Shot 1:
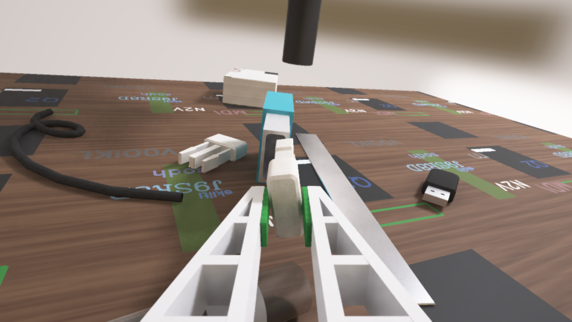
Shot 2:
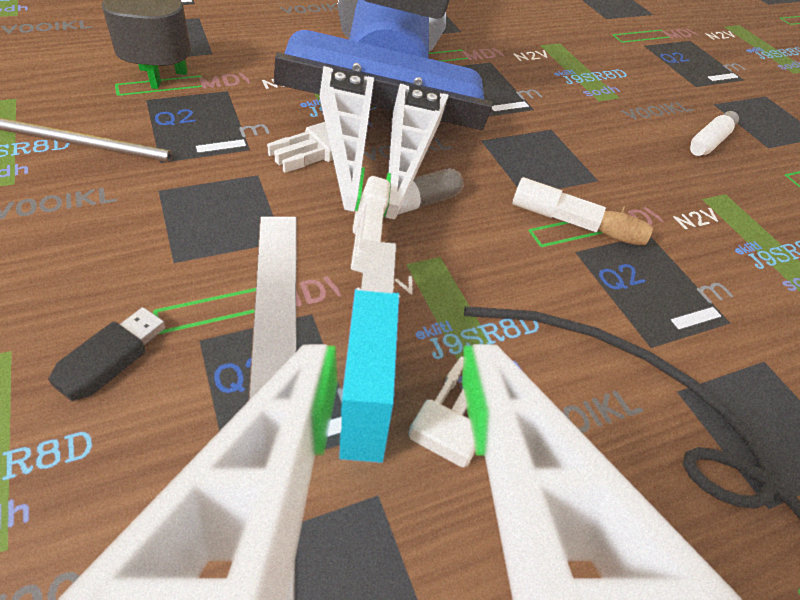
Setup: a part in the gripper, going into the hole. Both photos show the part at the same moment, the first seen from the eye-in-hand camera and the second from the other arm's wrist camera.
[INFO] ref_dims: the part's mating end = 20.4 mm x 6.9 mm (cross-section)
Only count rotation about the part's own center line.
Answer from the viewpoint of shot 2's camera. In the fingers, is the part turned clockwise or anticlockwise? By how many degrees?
clockwise, 7°

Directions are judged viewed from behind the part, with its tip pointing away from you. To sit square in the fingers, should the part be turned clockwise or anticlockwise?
clockwise

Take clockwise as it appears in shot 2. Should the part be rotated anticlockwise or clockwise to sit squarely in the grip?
anticlockwise
